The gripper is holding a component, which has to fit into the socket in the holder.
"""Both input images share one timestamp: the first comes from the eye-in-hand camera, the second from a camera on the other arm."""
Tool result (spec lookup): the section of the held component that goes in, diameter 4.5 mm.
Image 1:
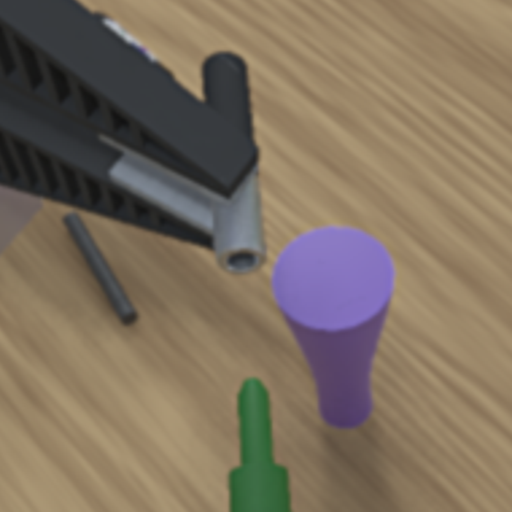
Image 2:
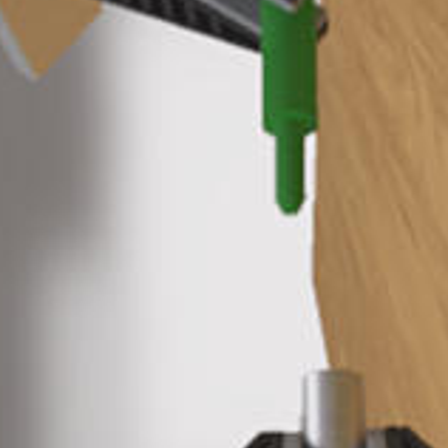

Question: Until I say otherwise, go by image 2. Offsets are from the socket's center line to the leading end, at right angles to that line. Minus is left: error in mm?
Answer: -5.2 mm
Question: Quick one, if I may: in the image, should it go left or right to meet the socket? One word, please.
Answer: right
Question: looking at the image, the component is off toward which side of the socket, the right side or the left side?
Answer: the left side
